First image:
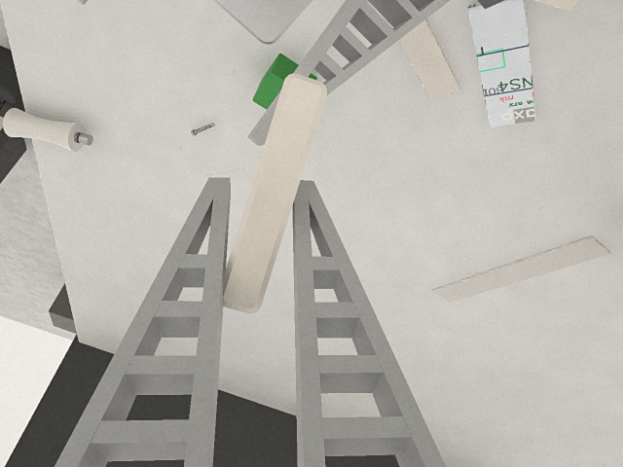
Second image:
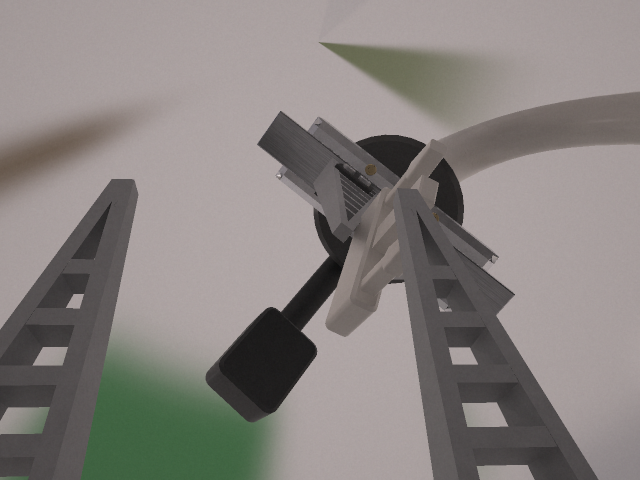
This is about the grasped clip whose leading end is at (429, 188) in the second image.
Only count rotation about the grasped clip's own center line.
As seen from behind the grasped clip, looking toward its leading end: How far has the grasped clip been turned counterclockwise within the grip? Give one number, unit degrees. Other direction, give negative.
-16
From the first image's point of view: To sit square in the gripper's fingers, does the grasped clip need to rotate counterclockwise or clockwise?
Counterclockwise
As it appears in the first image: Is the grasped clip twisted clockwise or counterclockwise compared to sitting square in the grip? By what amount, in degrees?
Clockwise, 16°
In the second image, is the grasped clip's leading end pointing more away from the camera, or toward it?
Toward
